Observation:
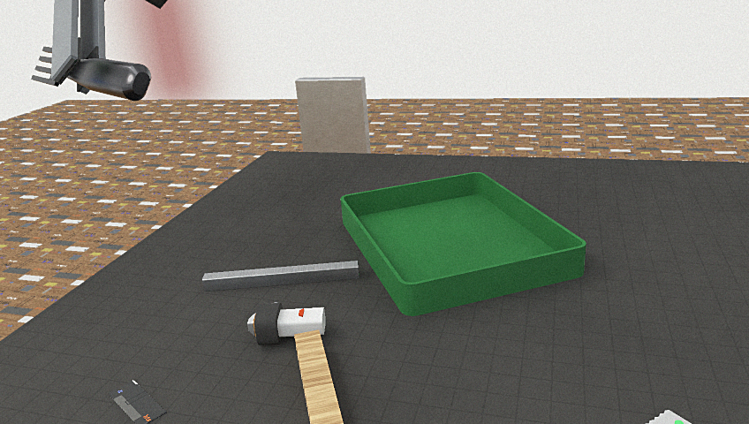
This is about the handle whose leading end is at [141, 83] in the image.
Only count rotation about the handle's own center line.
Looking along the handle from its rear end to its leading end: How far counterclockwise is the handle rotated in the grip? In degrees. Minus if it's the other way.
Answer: -1
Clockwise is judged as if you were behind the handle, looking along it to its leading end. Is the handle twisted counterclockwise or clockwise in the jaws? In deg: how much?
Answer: 1° clockwise
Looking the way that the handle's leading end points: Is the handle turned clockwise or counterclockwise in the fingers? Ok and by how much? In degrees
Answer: 1° clockwise
